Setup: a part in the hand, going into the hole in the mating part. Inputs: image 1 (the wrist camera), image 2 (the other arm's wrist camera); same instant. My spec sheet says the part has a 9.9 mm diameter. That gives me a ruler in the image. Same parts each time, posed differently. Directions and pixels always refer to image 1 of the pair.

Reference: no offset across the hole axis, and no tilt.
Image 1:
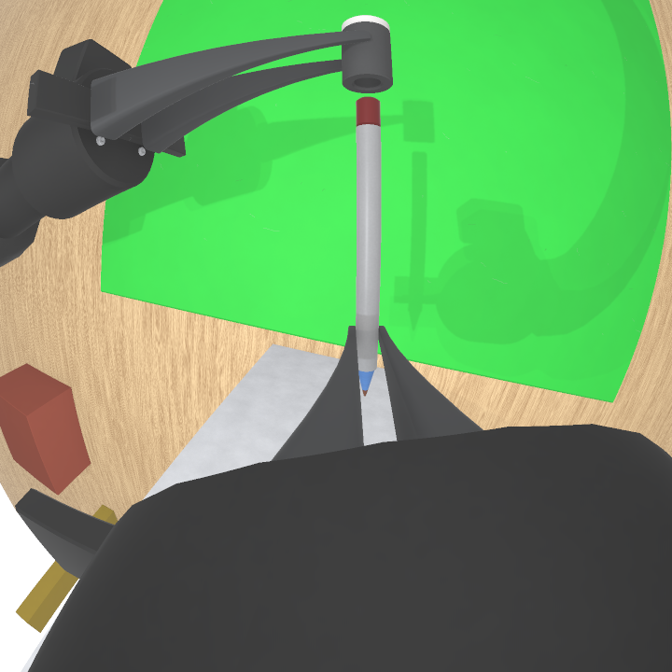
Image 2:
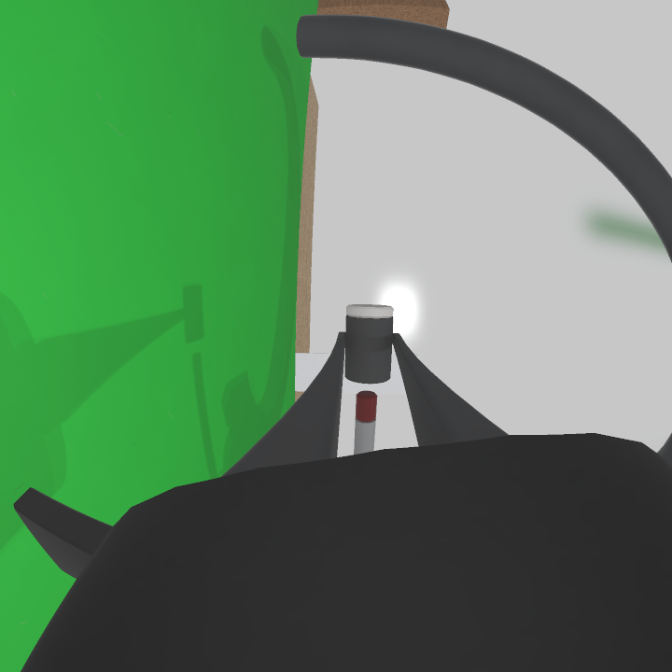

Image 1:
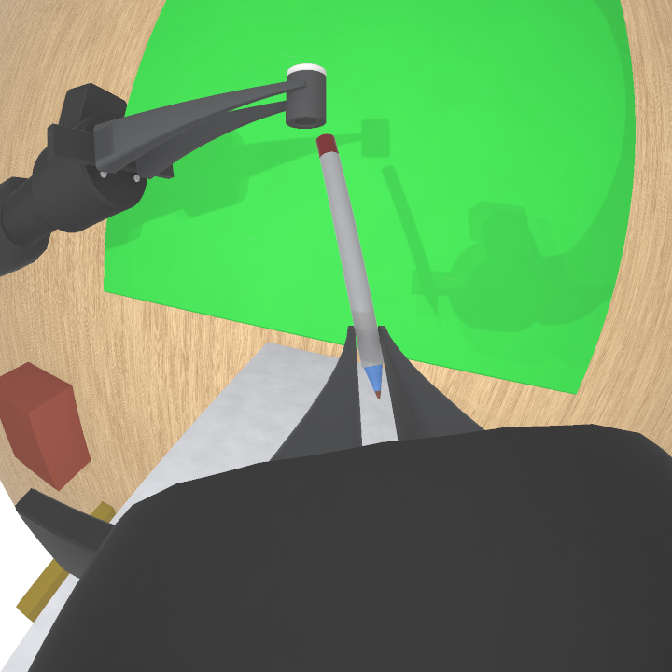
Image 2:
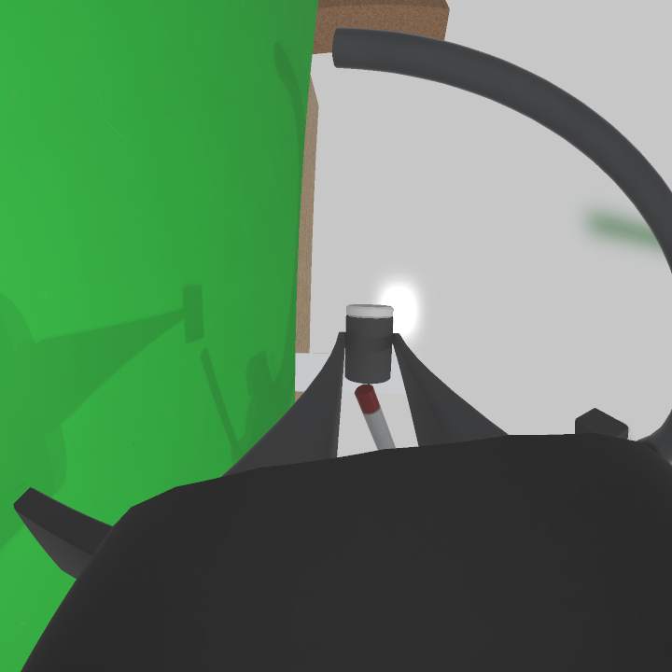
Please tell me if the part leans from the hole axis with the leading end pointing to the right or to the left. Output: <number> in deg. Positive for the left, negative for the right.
9
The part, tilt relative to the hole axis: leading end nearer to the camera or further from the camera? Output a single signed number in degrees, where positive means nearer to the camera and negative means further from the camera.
-22
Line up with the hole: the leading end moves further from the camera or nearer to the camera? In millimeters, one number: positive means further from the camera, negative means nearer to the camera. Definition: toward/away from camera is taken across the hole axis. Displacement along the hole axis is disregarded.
-0.4
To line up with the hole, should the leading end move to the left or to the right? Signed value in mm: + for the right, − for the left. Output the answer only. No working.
-9.9
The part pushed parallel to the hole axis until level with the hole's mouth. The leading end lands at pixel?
(325,123)
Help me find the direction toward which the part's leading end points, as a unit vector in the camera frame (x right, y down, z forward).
[-0.19, -0.98, 0.05]

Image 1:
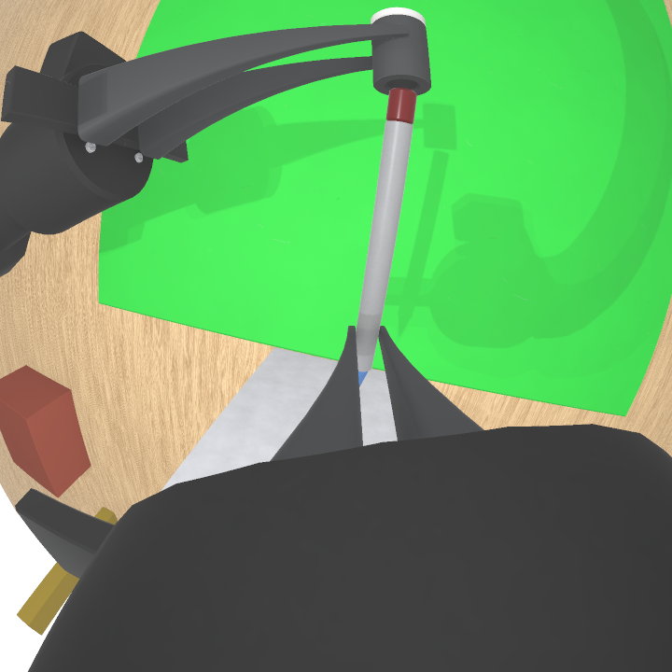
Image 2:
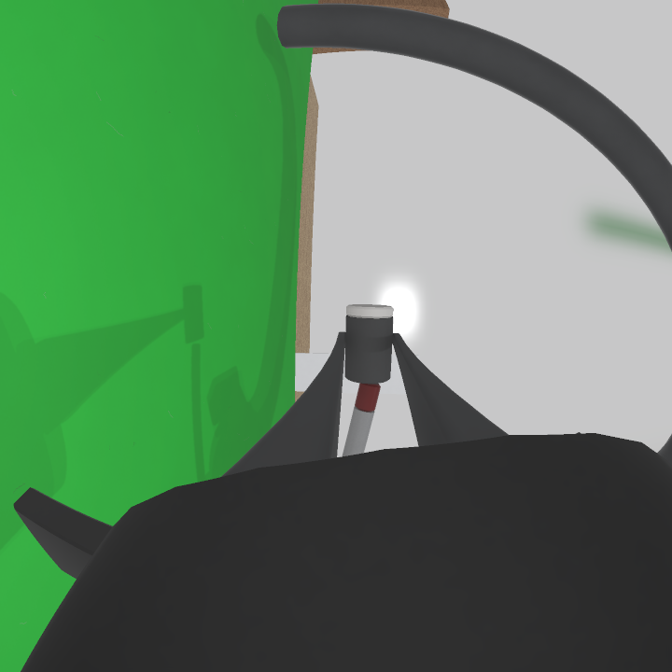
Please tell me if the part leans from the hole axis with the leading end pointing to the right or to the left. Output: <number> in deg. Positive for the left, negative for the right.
-8
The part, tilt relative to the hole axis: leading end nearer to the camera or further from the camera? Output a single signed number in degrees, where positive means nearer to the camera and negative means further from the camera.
10
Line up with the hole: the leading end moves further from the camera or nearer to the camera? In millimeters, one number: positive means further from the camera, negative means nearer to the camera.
1.6
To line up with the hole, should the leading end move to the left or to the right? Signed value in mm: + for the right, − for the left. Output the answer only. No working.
-0.4
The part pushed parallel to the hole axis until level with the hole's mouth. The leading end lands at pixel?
(403,84)
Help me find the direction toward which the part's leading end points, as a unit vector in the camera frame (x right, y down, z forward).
[0.10, -0.86, -0.51]

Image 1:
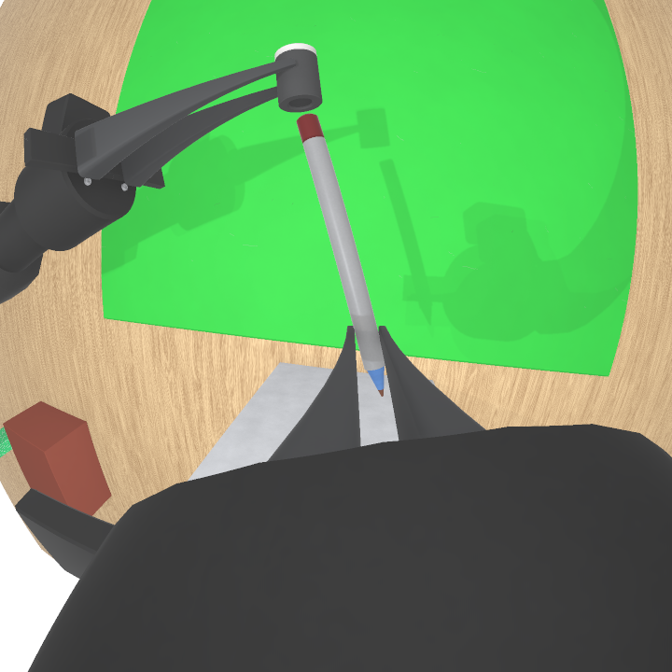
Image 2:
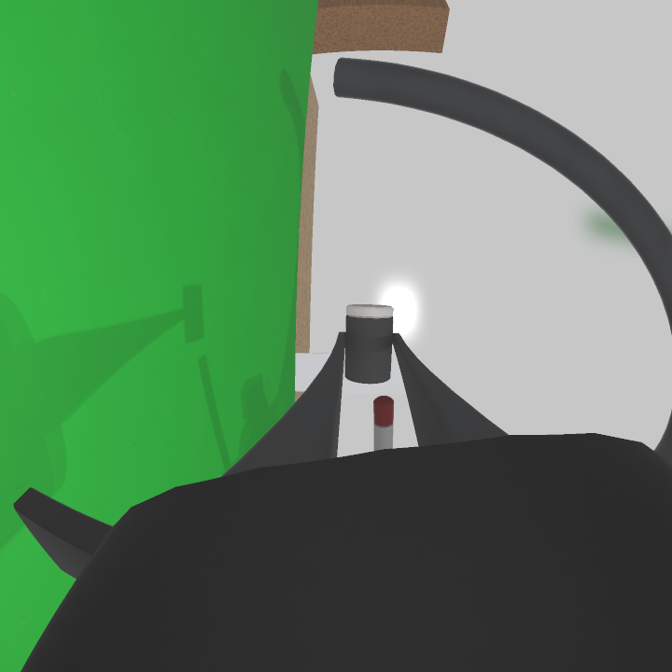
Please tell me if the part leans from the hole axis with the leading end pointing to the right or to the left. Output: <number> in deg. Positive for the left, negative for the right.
9
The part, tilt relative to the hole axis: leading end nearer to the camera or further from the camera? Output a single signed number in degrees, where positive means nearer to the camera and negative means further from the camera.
-5
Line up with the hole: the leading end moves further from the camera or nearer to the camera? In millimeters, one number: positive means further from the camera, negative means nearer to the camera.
8.6
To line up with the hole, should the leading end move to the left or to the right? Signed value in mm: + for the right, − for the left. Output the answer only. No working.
-2.0
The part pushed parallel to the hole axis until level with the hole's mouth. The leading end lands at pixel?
(304,96)
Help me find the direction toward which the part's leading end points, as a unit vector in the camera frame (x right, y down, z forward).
[-0.26, -0.95, -0.19]

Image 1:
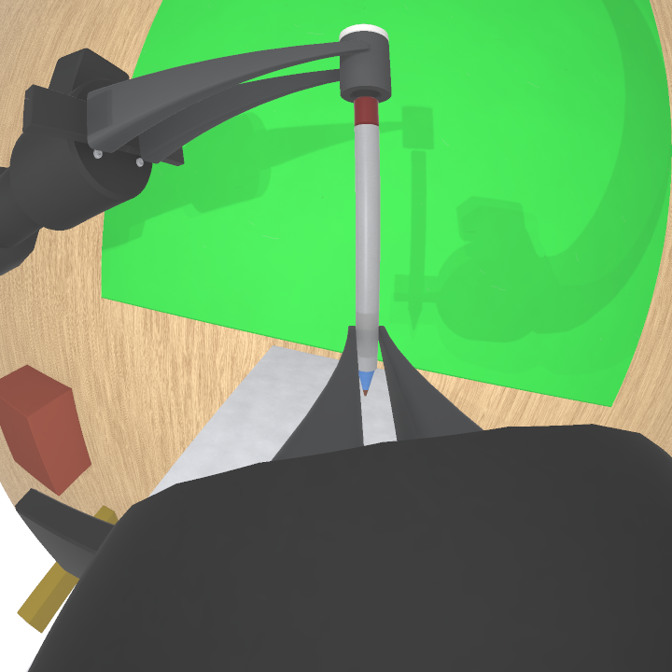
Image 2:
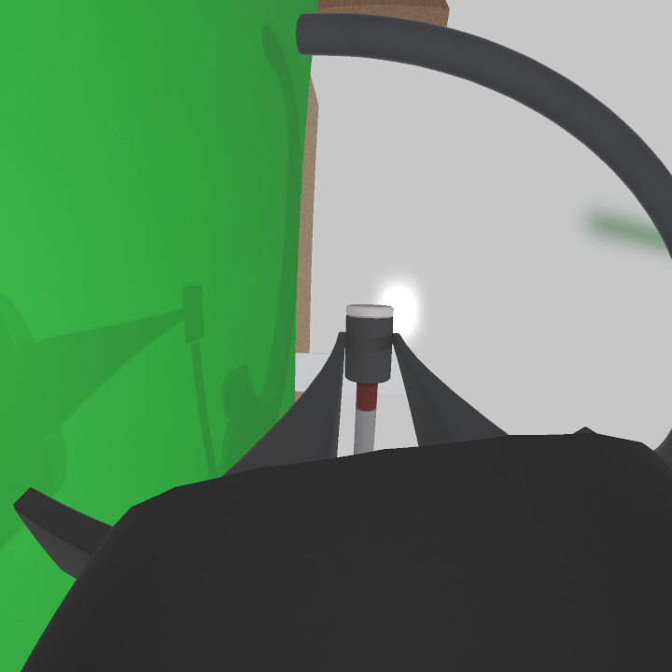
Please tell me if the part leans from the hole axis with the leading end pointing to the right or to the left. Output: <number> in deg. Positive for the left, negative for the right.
0
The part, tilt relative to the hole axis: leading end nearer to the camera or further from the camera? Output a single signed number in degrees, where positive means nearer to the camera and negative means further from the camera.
0
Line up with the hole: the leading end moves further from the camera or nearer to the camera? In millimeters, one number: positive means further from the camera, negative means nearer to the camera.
0.0
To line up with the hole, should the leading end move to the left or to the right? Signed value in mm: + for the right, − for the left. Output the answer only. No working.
0.0
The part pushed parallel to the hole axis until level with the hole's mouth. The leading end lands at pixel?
(365,95)
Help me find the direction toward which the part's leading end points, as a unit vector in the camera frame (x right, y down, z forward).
[-0.01, -0.94, -0.33]

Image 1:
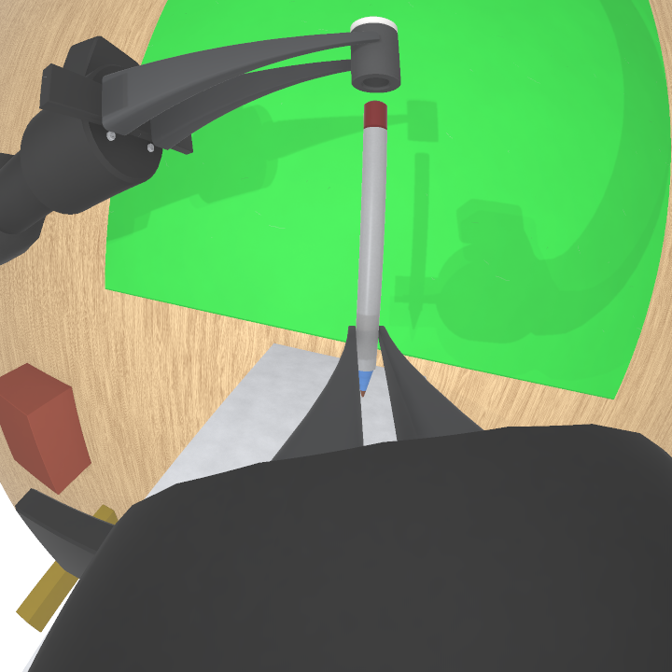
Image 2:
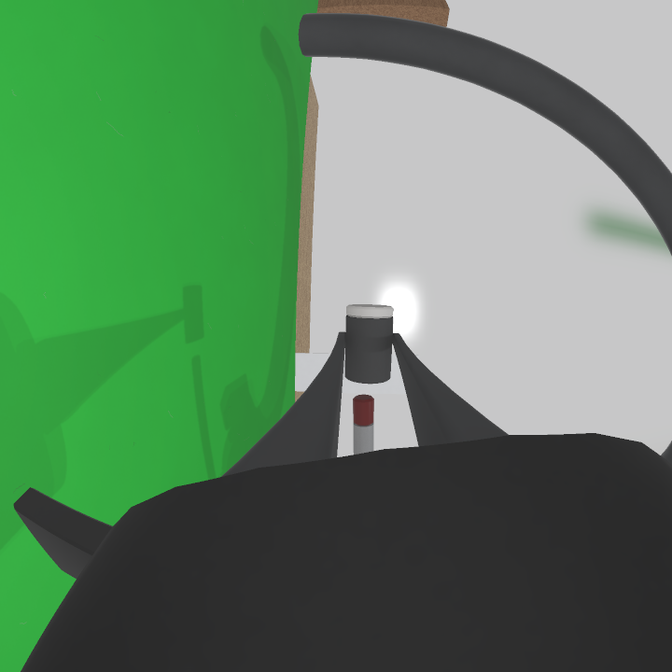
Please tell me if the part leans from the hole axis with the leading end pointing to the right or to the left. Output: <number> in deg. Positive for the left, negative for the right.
-2
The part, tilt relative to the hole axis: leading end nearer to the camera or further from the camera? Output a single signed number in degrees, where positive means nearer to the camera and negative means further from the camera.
-3
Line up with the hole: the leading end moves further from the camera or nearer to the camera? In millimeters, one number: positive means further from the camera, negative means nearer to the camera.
-1.5
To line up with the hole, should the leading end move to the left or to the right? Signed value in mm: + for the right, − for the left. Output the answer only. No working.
0.5
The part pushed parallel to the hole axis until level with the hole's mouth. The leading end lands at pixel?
(375,85)
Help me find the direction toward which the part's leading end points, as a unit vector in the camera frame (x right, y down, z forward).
[0.03, -0.96, -0.28]
